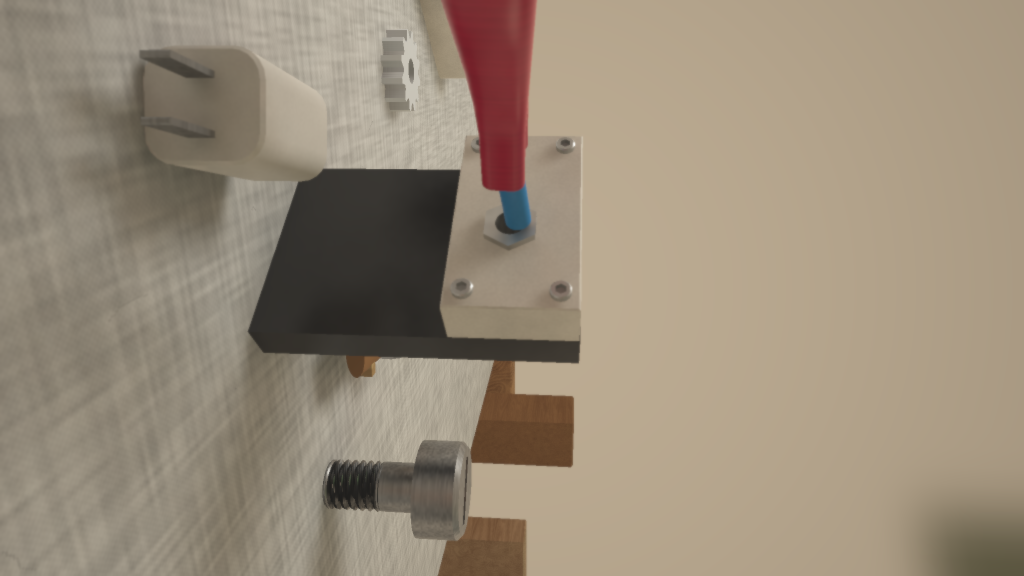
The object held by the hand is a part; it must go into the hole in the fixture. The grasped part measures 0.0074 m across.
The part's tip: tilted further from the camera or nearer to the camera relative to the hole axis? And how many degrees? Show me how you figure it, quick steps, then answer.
Tip at (518, 220)
10 mm back along its center line: (513, 196)
If it were straight, that would be at (516, 196)
The difference has a component of 0.2 px further from the camera
At about 2.73 px/mm, that's 0.2 / 2.73 = 0.1 mm
Its tail end leans asin(0.1 / 10) = 1° that way, so its tip points nearer to the camera
Final answer: nearer, 1°
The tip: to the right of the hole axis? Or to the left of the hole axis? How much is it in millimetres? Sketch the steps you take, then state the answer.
Tip at (518, 220), hole at (510, 222)
Gap along the axis ≈ 1.0 mm
Pushed straight in, it lands at (518, 222)
Its miss has a component of 8.4 px to the right
Scale that way ≈ 3.48 px/mm
Offset = 8.4 / 3.48 = 2.4 mm
Final answer: right, 2.4 mm
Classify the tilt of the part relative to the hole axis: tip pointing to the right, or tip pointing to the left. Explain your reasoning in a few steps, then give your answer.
Tip at (518, 220)
10 mm back along its center line: (513, 196)
If it were straight, that would be at (516, 196)
The difference has a component of 2.7 px to the left
At about 3.66 px/mm, that's 2.7 / 3.66 = 0.7 mm
Its tail end leans asin(0.7 / 10) = 4° that way, so its tip points to the right
Final answer: right
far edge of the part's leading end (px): (517, 210)
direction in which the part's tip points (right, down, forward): [0.13, 0.56, 0.82]
